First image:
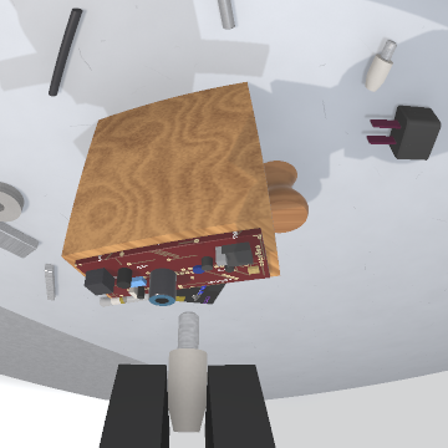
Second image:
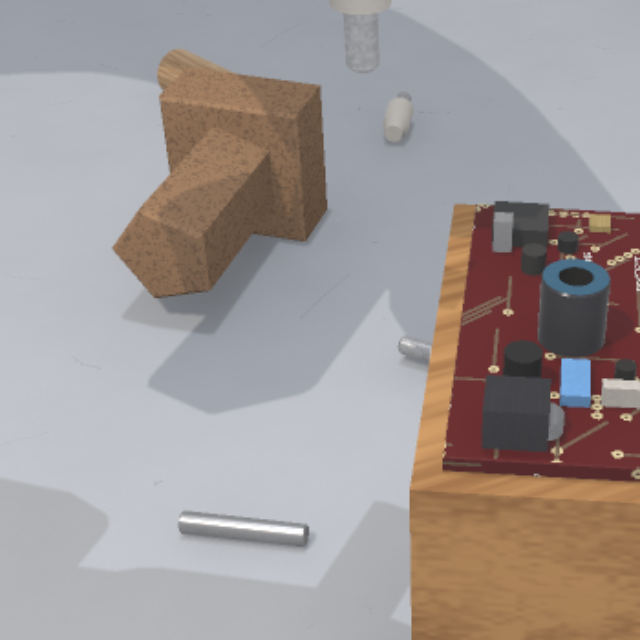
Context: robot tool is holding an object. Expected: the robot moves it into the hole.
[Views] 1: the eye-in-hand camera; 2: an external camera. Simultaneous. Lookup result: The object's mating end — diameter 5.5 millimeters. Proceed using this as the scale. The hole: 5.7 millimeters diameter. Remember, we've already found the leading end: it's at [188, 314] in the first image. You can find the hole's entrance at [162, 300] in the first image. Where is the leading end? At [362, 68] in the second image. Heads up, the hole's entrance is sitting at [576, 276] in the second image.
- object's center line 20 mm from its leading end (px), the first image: [187, 387]
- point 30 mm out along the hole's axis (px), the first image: [159, 372]
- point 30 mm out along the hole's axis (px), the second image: [590, 103]
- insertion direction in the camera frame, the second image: [-0.05, 0.77, 0.63]
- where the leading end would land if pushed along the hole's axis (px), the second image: [367, 194]
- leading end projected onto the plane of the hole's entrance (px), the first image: [189, 242]
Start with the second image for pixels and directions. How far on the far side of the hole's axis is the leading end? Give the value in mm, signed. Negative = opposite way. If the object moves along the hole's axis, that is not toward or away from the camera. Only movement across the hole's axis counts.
+25.1
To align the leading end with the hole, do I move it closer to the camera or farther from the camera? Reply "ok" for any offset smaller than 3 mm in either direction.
closer
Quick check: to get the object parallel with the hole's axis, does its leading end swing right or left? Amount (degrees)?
0.4° left
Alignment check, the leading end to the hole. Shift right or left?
right
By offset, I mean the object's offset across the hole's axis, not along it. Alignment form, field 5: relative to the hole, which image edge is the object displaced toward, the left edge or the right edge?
Left edge
